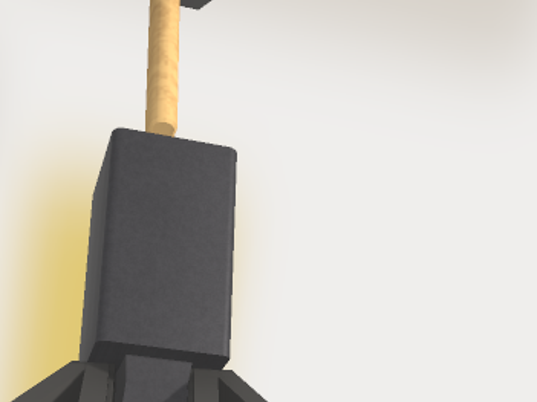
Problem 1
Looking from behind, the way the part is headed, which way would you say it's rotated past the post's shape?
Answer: Counterclockwise.

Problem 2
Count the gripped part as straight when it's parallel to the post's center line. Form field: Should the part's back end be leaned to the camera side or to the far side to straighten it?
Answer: The back end should be leaned 8° to the camera side.

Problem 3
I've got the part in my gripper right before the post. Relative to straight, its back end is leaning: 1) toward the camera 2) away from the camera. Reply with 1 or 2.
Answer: 2

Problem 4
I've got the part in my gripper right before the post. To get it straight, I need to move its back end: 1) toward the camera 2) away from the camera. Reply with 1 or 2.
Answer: 1

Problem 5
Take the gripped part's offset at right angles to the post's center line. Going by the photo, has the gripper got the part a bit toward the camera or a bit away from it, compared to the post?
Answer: A bit toward the camera, 2.0 mm.

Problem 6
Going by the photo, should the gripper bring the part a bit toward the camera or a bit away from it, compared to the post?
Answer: A bit away from the camera, 2.0 mm.

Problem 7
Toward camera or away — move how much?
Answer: 2.0 mm away from the camera.

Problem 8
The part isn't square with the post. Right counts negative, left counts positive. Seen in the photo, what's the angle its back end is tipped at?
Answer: 2°

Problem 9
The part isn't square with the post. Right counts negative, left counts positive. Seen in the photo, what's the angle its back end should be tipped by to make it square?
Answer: -2°

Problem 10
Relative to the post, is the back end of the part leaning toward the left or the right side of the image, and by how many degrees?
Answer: Toward the left side, 2 degrees
